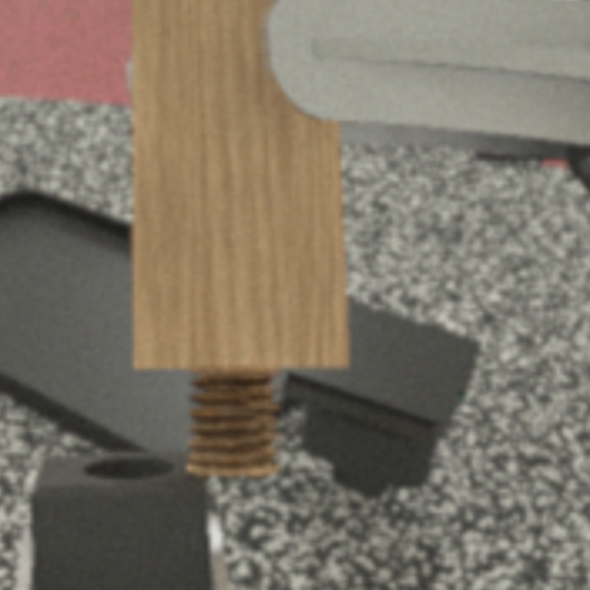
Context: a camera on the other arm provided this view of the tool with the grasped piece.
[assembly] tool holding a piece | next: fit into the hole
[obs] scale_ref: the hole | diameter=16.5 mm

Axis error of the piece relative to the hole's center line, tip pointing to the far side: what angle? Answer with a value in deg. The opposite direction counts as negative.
-6
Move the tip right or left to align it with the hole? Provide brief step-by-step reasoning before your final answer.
Tip at (233, 470), hole at (128, 467)
Gap along the axis ≈ 1.4 mm
Pushed straight in, it lands at (233, 478)
Its miss has a component of 104.8 px right
Scale that way ≈ 5.8 px/mm
Offset = 104.8 / 5.8 = 18.1 mm
Answer: left
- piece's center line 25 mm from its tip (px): (232, 320)
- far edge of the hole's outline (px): (130, 457)
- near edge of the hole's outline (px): (126, 479)
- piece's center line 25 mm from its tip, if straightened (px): (231, 321)
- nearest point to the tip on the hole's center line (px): (128, 460)
